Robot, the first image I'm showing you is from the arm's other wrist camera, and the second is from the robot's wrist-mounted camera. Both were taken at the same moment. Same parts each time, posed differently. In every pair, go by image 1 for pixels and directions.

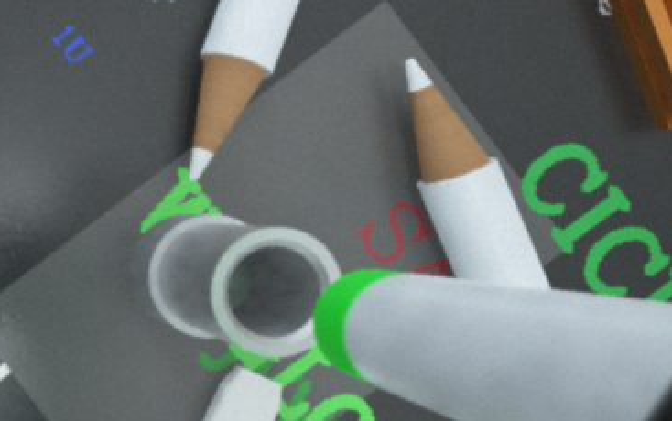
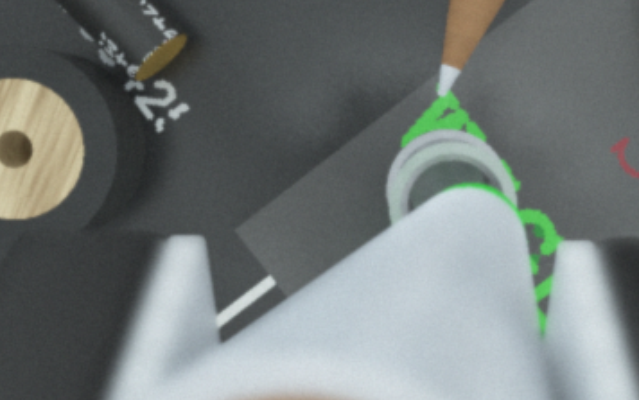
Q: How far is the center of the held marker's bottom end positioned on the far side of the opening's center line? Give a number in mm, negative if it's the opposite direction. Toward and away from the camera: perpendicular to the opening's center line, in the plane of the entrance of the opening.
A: 2.3

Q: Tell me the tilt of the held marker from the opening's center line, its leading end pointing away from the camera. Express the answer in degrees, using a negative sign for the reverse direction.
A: 6

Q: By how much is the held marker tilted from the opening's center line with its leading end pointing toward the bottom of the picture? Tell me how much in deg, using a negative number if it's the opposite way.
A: 0
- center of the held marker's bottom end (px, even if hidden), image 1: (367, 323)

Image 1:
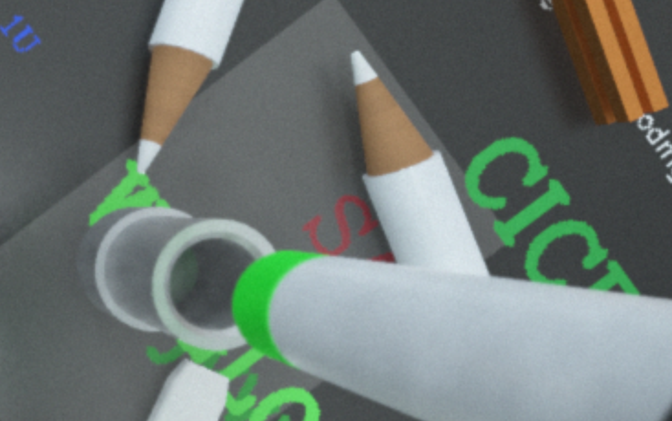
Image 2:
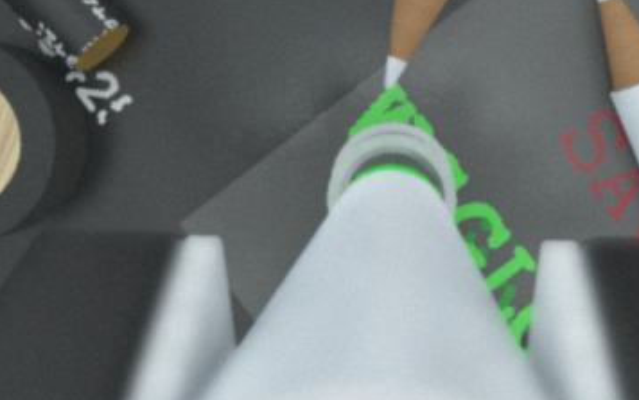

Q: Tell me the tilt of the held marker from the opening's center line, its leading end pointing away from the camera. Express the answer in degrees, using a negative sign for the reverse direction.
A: 0

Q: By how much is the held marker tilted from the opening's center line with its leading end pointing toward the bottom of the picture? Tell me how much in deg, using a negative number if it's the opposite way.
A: 0
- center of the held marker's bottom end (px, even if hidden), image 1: (283, 304)

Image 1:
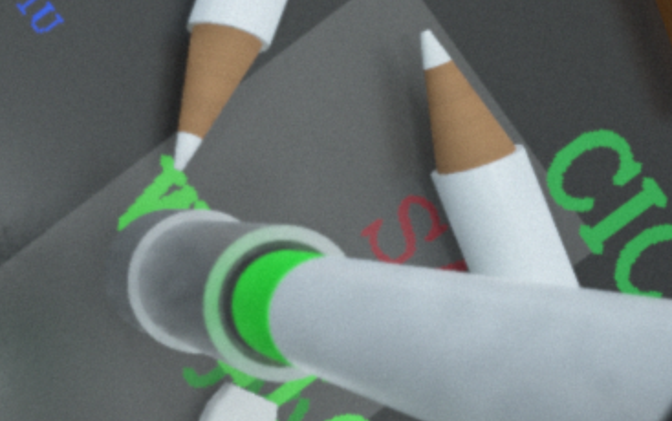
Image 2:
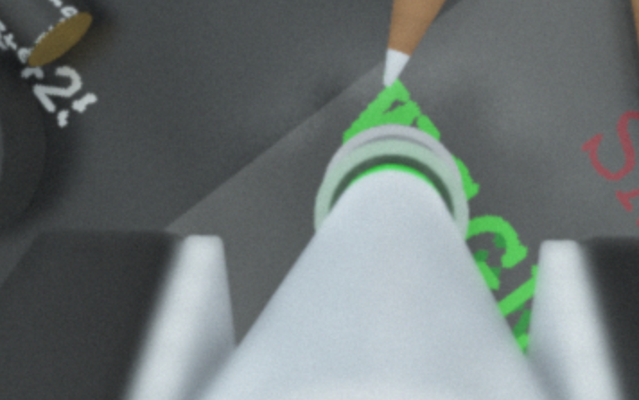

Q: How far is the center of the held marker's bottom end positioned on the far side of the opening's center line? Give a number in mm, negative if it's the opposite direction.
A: 0.0

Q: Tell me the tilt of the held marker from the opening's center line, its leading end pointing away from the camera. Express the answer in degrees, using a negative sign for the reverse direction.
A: 0

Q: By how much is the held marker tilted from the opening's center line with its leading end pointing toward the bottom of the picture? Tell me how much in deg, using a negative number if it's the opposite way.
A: 0
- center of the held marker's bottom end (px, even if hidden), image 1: (283, 304)

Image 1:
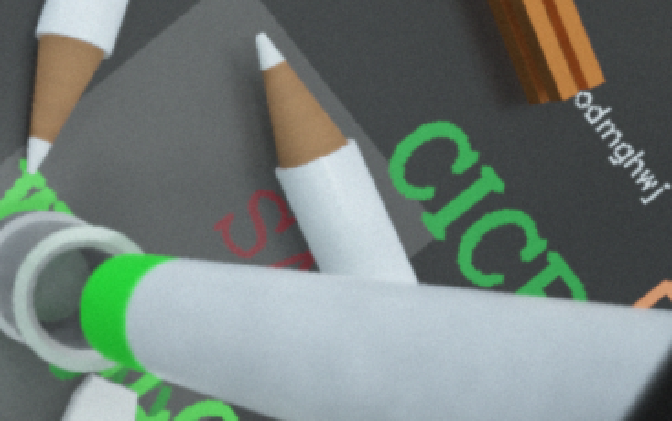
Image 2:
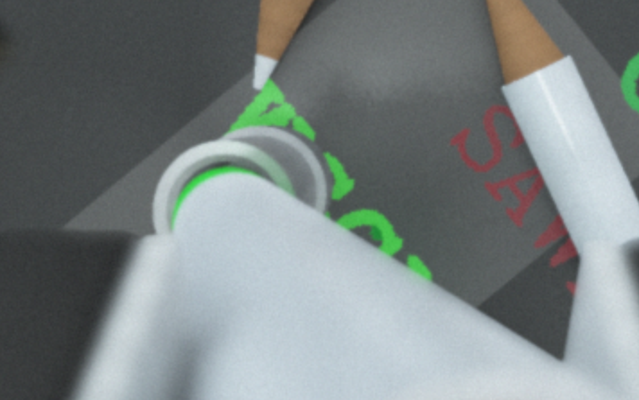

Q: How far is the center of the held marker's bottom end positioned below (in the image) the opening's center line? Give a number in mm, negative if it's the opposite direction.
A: -0.2

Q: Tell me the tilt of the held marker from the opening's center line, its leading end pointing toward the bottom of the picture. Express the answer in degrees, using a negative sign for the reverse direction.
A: 0

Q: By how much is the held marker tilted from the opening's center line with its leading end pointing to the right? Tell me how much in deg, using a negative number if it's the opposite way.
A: -15
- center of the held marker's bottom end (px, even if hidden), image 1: (126, 308)

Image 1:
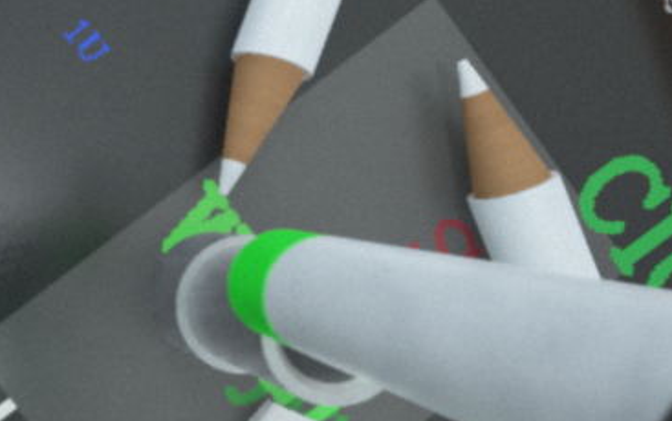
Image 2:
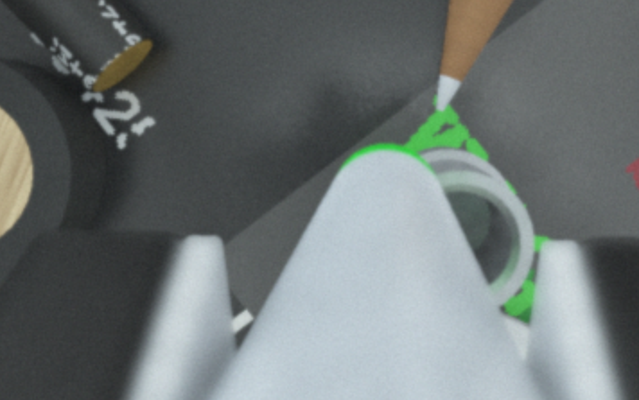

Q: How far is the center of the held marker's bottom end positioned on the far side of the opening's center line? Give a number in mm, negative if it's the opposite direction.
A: -14.2

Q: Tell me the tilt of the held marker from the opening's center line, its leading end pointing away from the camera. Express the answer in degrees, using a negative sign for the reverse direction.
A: -1

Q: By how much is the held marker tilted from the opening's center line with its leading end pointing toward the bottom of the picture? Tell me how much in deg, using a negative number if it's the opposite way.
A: -2
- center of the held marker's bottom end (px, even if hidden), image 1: (278, 282)

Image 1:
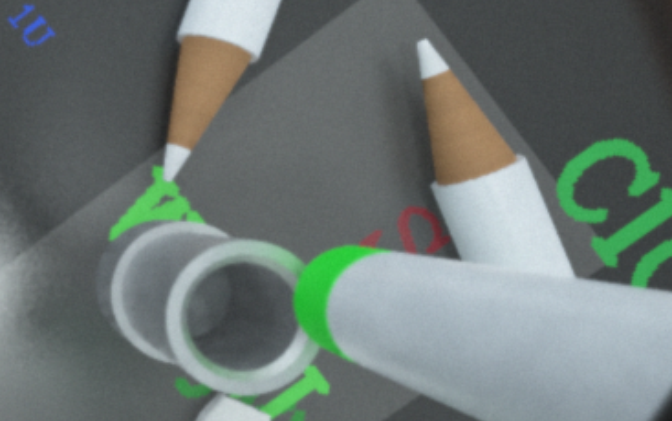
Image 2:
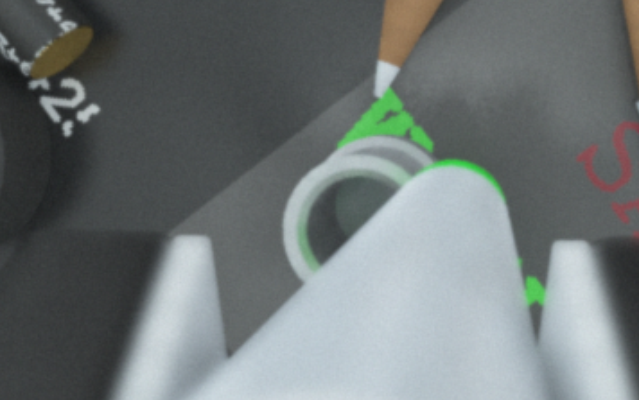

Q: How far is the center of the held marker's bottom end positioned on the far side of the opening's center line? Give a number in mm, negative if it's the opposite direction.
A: 13.7

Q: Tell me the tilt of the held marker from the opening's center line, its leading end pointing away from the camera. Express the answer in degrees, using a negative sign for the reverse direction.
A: 2

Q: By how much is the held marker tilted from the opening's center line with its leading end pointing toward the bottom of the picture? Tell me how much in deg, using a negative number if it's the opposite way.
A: -1
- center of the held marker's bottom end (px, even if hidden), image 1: (347, 299)
